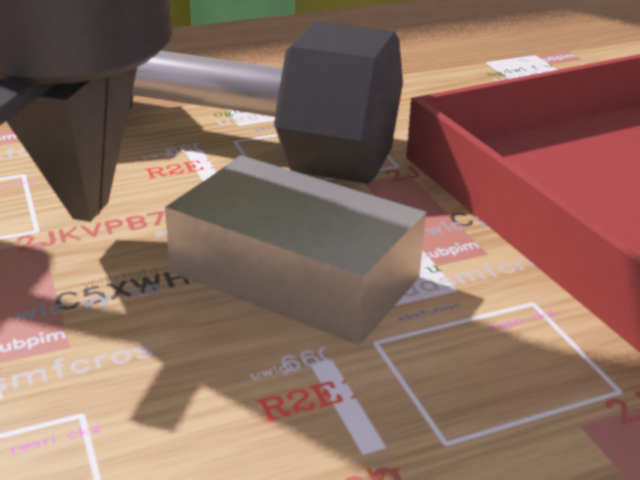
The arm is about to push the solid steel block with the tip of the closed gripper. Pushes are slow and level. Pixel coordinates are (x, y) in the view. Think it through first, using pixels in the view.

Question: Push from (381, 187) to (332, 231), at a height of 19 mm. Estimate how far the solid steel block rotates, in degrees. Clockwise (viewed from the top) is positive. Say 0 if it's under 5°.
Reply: Center of mass: (295, 242)
Looking along the push, its line passes 11 mm left of the center of mass.
Pushing on the left turns it clockwise.
Answer: 19
